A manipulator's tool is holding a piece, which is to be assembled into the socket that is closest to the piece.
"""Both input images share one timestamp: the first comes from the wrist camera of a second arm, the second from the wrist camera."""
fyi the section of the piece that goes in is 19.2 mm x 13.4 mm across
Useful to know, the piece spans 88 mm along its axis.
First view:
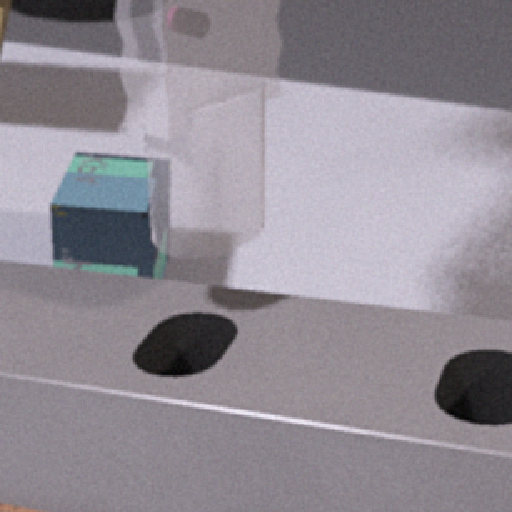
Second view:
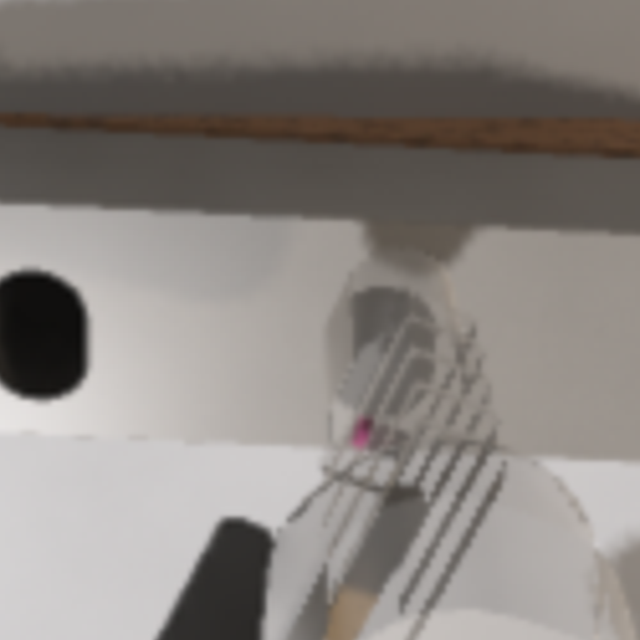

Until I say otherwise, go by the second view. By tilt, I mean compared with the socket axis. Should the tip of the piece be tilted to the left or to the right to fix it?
The tip should be tilted to the right.
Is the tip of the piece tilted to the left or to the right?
The tip is tilted to the left.
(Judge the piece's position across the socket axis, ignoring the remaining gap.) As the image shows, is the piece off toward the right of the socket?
Yes
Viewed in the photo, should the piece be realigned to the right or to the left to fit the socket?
Left
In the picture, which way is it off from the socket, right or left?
right
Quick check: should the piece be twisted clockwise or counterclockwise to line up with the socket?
counterclockwise
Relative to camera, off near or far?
Near
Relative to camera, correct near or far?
Far
